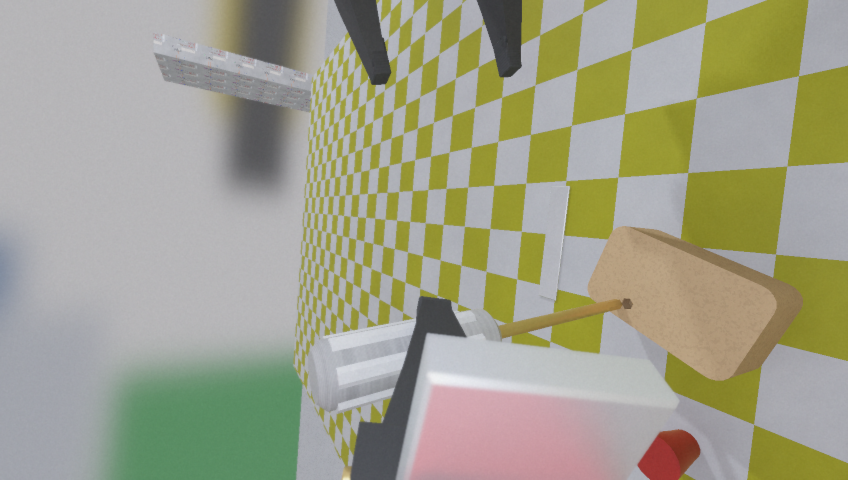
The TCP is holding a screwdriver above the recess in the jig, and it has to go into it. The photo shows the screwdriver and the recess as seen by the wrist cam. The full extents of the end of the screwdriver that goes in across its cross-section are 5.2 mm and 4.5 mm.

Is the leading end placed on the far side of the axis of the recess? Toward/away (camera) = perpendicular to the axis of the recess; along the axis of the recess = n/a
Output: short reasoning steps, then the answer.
Leading end at (617, 303), recess at (627, 303)
Gap along the axis ≈ 0.8 mm
Pushed straight in, it lands at (618, 303)
Its miss has a component of 8.1 px to the far side
Scale that way ≈ 1.98 px/mm
Offset = 8.1 / 1.98 = 4.1 mm
So: Yes
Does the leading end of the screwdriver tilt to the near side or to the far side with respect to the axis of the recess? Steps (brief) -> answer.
If it were straight, the screwdriver would be seen about 32° from end-on
It's seen about 37° from end-on
Its rear end leans 37 - 32 = 5° to the far side, so its leading end points to the near side
So: Near side
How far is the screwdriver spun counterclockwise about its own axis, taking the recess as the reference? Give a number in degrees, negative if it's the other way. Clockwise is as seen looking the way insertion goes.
-3
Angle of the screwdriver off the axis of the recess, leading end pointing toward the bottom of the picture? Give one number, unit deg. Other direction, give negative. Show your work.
Leading end at (617, 303)
50 mm back along its center line: (542, 321)
If it were straight, that would be at (546, 309)
The difference has a component of 12.7 px toward the bottom of the picture
At about 2.46 px/mm, that's 12.7 / 2.46 = 5.2 mm
Its rear end leans asin(5.2 / 50) = 6° that way, so its leading end points toward the top of the picture
So: -6
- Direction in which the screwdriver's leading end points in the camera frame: [0.88, -0.07, 0.47]
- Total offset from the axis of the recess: 4.1 mm
